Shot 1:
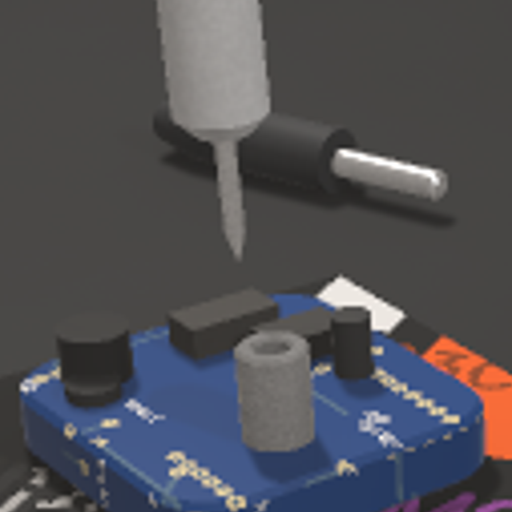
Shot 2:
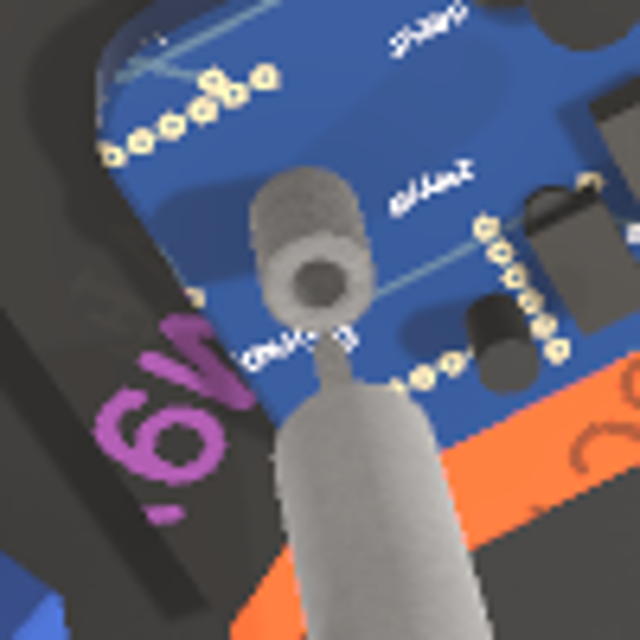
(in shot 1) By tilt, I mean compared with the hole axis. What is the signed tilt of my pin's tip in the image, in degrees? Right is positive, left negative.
2°

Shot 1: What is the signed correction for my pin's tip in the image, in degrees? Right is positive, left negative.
-2°

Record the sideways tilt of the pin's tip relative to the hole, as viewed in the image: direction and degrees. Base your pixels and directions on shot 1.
Right, 2°

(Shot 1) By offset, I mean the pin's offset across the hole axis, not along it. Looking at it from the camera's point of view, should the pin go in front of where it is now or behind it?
behind

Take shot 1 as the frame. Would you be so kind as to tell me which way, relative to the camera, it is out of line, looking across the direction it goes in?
Toward the camera

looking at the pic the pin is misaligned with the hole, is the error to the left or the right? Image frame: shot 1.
to the left
